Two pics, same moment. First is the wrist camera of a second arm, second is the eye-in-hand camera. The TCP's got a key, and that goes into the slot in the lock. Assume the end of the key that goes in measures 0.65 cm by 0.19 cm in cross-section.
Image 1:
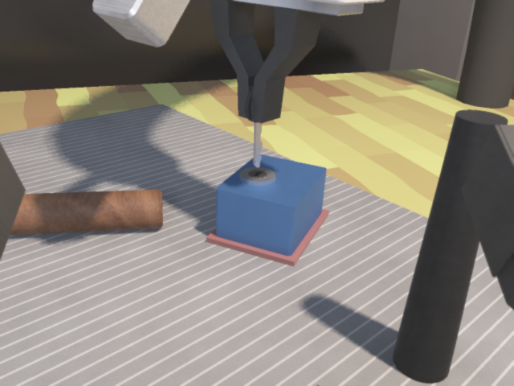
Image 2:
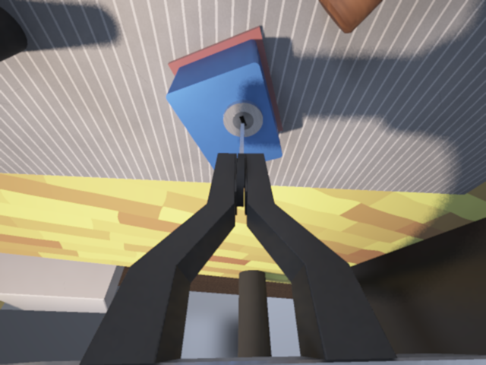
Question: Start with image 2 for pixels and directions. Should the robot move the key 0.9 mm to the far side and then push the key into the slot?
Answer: Not yet. Tilt the key's rear end 3.3° to the far side, pivoting on its leading end. Twist it 19.3° counterclockwise, as seen from its rear end. Then make that move, and slide it straight in.
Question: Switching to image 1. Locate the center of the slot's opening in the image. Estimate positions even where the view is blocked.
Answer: x=257, y=174
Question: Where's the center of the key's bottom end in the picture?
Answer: x=257, y=166
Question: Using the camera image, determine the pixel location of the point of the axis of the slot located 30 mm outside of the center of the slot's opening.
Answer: x=259, y=130
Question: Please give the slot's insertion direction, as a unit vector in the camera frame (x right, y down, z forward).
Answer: [-0.04, 0.90, 0.44]
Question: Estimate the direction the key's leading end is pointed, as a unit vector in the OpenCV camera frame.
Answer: [-0.02, 0.87, 0.49]
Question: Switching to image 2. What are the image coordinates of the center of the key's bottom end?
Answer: x=242, y=125
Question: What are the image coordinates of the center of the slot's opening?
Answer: x=243, y=121
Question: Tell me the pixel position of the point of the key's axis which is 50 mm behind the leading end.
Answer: x=240, y=194
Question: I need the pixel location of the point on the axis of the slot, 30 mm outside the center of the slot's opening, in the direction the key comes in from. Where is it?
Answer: x=243, y=156
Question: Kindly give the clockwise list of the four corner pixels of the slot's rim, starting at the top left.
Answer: x=238, y=116, x=243, y=115, x=247, y=125, x=243, y=126
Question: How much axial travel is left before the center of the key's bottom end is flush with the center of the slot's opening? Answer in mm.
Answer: 5.5 mm
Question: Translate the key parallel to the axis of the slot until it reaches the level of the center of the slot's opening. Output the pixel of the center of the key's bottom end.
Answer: x=242, y=119
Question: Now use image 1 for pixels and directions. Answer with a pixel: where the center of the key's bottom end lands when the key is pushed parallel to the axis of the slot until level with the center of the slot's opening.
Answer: x=257, y=174
